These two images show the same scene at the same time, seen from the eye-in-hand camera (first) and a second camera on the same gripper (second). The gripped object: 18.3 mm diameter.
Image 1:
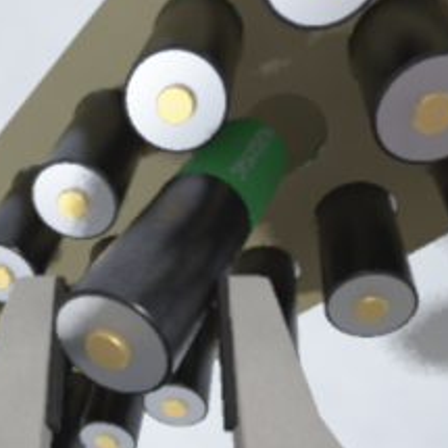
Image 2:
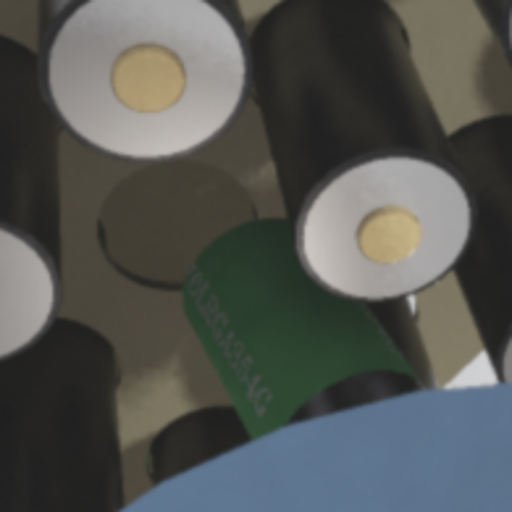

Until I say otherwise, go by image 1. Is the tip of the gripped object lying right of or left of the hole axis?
Left
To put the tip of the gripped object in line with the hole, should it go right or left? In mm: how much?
Right, 8.0 mm
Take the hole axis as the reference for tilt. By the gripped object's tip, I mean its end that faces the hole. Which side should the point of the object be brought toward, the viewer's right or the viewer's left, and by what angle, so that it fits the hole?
The viewer's left, 13.5°
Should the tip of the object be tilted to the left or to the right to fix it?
The tip should be tilted to the left.
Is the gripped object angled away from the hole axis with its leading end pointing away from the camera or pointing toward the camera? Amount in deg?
Away, 3.9 degrees
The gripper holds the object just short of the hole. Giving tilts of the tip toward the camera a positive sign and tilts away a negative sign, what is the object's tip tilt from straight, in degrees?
-3.9°
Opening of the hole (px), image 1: (282, 136)
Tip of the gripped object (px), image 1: (244, 159)
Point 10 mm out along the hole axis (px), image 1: (282, 155)
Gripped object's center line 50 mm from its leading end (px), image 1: (153, 285)
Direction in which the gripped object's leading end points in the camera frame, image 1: [0.41, -0.59, 0.70]
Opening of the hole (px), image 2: (178, 227)
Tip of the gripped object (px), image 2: (254, 279)
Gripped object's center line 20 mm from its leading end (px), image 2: (322, 388)
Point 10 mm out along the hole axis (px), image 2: (185, 276)
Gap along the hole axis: 12.7 mm
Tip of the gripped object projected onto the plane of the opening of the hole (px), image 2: (242, 219)
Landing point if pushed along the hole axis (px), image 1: (247, 134)
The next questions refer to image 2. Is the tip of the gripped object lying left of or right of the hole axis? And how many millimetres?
Right, 8.0 mm
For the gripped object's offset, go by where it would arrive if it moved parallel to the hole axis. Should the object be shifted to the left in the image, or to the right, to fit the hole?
It should be shifted to the left.
